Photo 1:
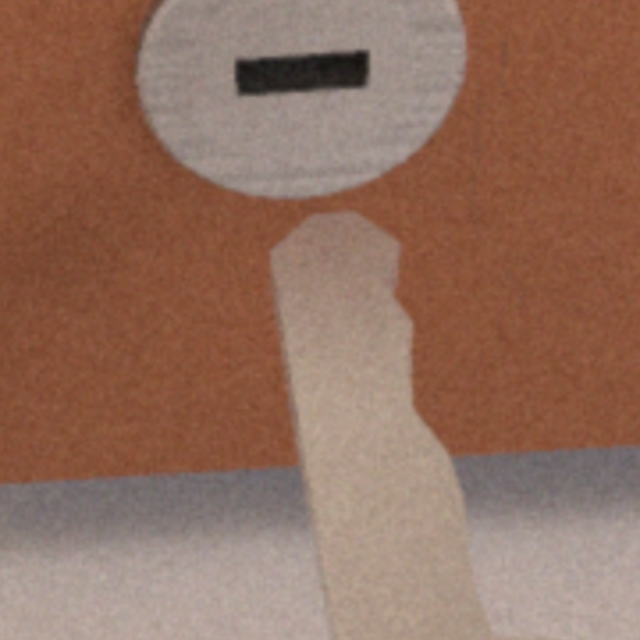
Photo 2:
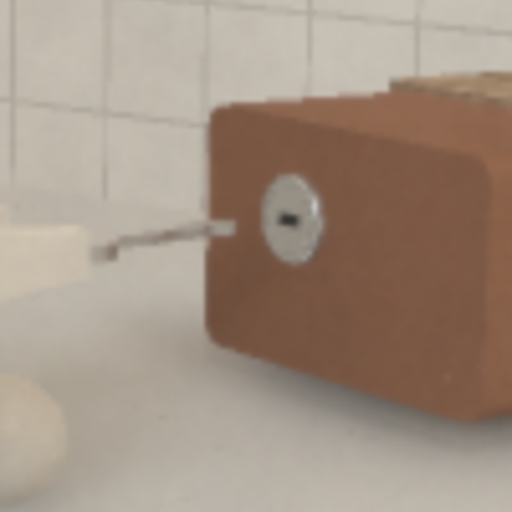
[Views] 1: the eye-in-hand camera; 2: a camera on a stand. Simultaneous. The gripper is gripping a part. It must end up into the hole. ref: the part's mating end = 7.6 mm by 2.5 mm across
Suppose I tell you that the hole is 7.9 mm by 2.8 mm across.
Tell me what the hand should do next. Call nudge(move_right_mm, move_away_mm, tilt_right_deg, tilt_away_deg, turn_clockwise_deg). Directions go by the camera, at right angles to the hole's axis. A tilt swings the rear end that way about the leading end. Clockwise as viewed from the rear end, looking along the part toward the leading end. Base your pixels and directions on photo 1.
nudge(0.0, 0.0, 0, 0, 0)

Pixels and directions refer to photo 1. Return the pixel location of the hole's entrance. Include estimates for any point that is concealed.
[302, 73]

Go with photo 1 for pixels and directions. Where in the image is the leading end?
[333, 230]

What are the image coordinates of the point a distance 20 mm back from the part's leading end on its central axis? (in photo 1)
[382, 477]

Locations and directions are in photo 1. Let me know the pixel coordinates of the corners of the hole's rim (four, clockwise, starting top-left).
[235, 58], [369, 49], [368, 87], [235, 96]

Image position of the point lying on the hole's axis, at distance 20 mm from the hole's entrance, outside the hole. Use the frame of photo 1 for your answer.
[344, 285]

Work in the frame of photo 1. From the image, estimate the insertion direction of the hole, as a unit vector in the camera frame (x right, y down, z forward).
[0.02, -0.63, 0.78]

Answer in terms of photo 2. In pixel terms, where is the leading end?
[232, 226]

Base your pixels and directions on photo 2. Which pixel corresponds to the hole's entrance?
[289, 220]

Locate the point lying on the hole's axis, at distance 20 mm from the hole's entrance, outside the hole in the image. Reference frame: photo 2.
[214, 228]

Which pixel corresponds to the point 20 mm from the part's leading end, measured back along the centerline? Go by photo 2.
[154, 235]

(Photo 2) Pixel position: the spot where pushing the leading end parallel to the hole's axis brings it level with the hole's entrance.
[289, 219]

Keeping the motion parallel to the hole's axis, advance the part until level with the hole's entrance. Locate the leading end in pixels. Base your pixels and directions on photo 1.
[302, 72]
